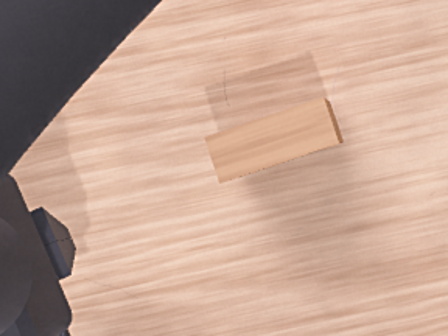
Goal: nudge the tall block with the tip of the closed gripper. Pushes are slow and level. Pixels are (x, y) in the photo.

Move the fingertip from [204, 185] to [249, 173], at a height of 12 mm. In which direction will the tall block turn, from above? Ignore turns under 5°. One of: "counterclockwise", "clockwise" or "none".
counterclockwise
